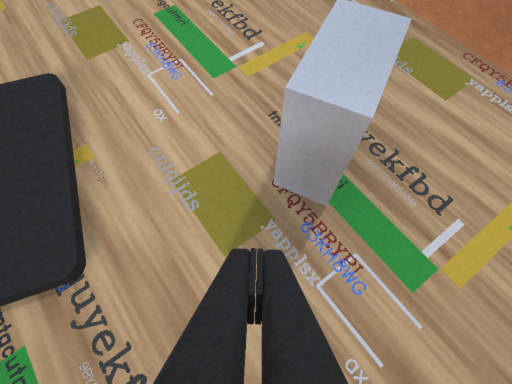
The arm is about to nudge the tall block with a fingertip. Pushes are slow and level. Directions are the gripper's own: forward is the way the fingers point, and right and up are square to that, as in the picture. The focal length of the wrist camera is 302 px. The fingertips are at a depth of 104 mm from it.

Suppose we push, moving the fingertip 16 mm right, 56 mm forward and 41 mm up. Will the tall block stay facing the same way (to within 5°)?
No.

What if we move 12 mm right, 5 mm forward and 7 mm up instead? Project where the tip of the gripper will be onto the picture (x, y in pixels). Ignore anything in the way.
[292, 238]

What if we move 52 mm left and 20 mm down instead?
[117, 298]
